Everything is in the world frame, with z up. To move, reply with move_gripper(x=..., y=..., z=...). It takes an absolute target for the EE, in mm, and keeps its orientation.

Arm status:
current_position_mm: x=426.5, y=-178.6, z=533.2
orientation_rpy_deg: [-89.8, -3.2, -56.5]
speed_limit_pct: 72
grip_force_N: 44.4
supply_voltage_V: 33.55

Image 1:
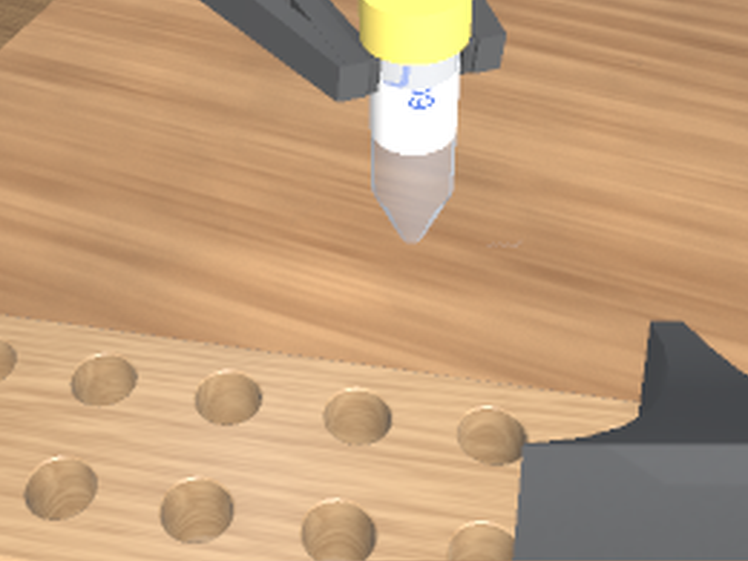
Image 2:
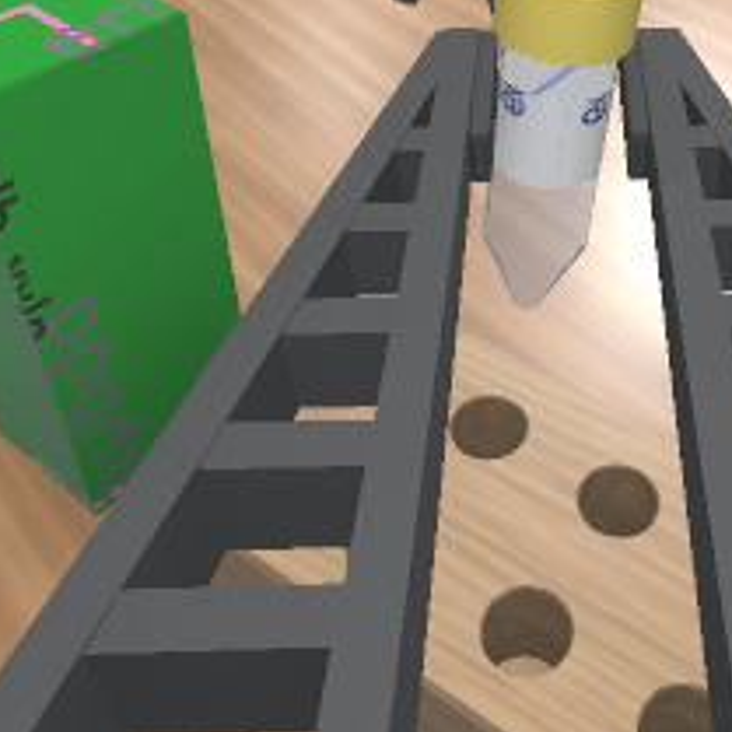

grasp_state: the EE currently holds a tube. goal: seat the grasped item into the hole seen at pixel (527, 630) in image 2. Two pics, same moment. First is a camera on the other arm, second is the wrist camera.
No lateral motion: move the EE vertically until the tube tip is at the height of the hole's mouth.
move_gripper(x=426.5, y=-178.6, z=480.7)
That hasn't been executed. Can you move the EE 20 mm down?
move_gripper(x=426.5, y=-178.6, z=513.2)
